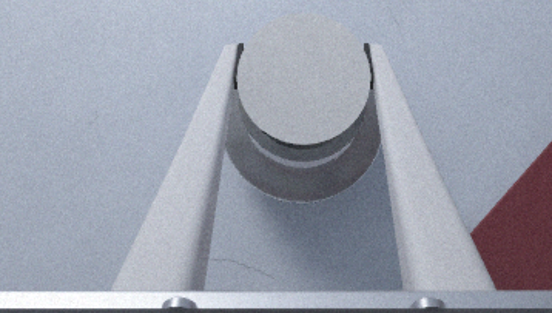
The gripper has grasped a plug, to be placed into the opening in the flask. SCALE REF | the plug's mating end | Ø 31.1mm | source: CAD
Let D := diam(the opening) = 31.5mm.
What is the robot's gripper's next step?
It's lined up and straight, so push it straight in.
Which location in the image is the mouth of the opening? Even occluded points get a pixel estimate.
(303, 94)
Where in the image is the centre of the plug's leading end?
(303, 93)
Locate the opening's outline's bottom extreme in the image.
(303, 149)
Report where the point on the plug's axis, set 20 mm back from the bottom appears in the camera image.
(303, 79)
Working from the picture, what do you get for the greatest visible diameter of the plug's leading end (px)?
89 px
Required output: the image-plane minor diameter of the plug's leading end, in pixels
88 px
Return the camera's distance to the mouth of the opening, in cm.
16.1 cm
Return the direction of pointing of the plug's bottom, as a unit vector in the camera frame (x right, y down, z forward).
[0.00, 0.30, 0.96]
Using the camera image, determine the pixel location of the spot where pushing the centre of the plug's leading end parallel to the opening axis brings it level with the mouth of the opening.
(303, 94)
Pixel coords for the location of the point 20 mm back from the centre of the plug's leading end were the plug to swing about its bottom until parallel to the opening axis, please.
(304, 78)
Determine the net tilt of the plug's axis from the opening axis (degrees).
1°
